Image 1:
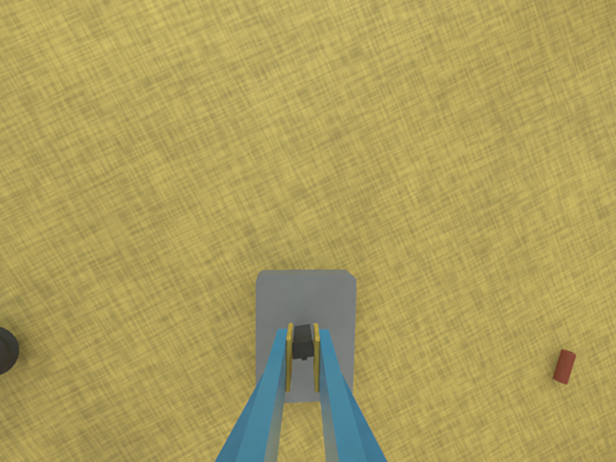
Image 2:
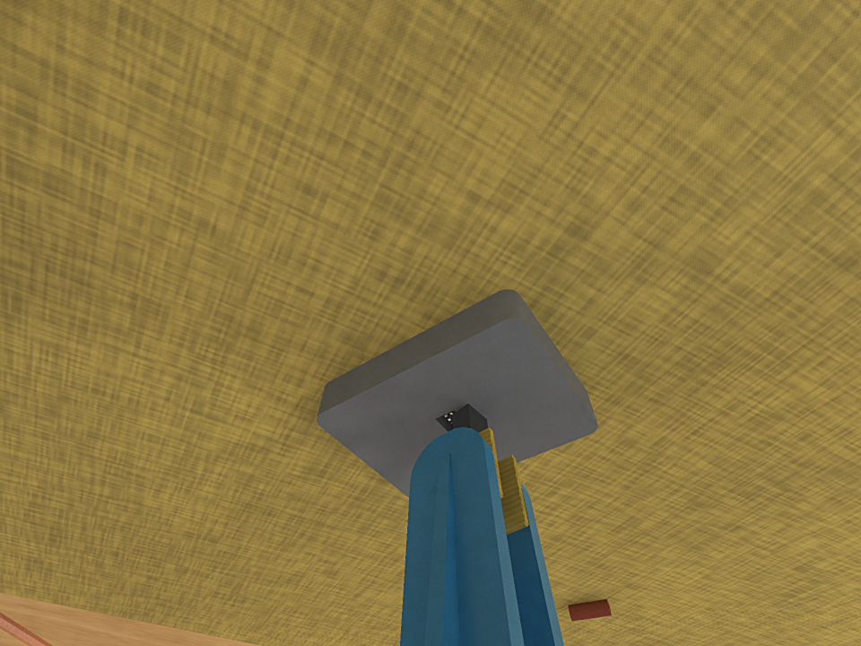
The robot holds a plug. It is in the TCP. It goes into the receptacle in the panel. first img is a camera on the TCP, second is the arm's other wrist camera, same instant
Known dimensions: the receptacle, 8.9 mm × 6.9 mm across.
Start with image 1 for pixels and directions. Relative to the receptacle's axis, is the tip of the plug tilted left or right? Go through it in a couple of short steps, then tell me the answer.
Tip at x=303, y=330
20 mm back along its center line: x=303, y=345
If it were straight, that would be at x=306, y=348
The difference has a component of 3.2 px left
At about 2.16 px/mm, that's 3.2 / 2.16 = 1.5 mm
Its tail end leans asin(1.5 / 20) = 4° that way, so its tip points right
Answer: Right

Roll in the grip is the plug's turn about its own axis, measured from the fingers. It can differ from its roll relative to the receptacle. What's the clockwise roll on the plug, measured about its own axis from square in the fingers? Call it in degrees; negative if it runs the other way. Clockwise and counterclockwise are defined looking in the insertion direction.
-9

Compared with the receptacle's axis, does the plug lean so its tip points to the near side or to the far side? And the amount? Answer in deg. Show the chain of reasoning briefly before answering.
Tip at x=303, y=330
20 mm back along its center line: x=303, y=345
If it were straight, that would be at x=306, y=348
The difference has a component of 4.0 px to the near side
At about 2.05 px/mm, that's 4.0 / 2.05 = 2.0 mm
Its tail end leans asin(2.0 / 20) = 6° that way, so its tip points to the far side
Answer: 6 deg to the far side

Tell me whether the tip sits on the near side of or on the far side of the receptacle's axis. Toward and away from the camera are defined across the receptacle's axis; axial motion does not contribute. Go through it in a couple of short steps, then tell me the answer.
Image 1: tip at x=303, y=330, receptacle at x=303, y=341
Image 2: tip at x=469, y=416, receptacle at x=452, y=422
Let g be the gap along the axis, d the offset away from image 1's camera, and s the offset to the right in image 1
s ≈ 0.9 mm
In image 1 it looks -5.1 mm out along the axis: 0.44 g + 0.9 d - 0.01 s = -5.1
In image 2 it looks -1.8 mm out along the axis: 0.76 g + 0.45 d + 0.47 s = -1.8
Solving: g = 0.6 mm, d = -5.9 mm
Answer: Near side

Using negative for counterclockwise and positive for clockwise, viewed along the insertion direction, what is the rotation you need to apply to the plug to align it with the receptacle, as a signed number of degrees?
+9°

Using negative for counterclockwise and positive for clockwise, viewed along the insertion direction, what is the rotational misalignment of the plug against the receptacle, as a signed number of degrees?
-9°

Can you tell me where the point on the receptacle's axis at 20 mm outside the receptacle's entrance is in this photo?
x=307, y=360

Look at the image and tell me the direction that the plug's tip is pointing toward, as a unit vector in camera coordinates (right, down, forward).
[-0.01, -0.01, 1.00]

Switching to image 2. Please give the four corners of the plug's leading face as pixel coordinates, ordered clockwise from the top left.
x=451, y=414, x=468, y=402, x=486, y=418, x=470, y=429

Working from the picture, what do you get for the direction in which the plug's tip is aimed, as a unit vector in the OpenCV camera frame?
[0.00, -0.51, 0.86]

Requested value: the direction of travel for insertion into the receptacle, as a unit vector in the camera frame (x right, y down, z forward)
[0.01, -0.61, 0.79]

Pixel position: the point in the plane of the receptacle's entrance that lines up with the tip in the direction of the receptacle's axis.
x=469, y=414

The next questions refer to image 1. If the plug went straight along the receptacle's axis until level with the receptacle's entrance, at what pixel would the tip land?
x=303, y=330
